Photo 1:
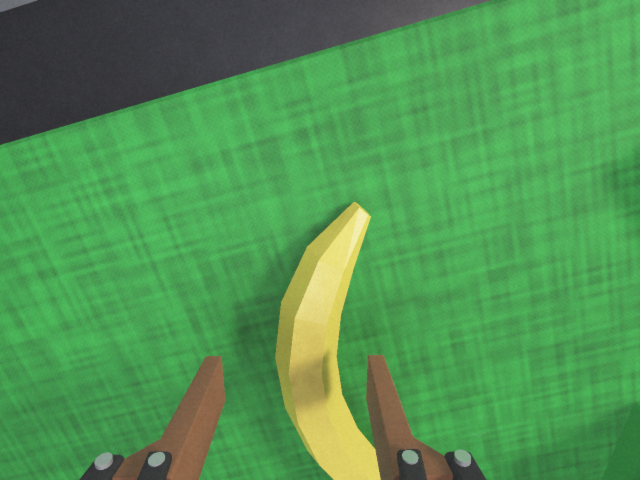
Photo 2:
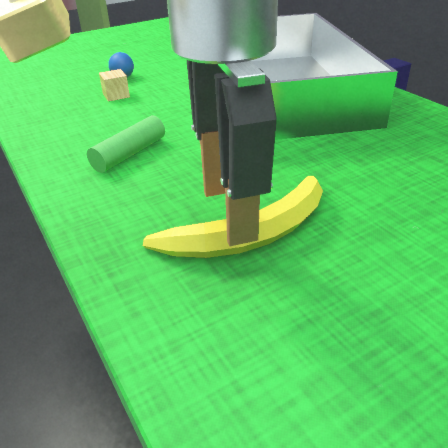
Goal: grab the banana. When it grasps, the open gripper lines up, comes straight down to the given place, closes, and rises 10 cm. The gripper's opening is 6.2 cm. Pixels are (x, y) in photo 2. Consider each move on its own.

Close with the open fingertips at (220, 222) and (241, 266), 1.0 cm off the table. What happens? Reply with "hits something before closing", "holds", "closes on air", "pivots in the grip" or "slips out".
holds

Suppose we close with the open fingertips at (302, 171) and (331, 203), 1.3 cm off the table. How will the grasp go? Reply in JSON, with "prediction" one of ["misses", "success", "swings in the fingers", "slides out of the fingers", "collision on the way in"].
{"prediction": "slides out of the fingers"}

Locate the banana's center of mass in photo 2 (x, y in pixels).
(256, 221)

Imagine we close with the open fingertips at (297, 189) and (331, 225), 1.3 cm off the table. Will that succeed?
No

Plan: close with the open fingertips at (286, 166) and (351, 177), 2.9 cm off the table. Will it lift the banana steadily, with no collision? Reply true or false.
false

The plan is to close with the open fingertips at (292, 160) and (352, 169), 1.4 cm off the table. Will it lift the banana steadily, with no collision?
No.

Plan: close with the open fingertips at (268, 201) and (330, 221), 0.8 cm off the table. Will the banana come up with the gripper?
Yes
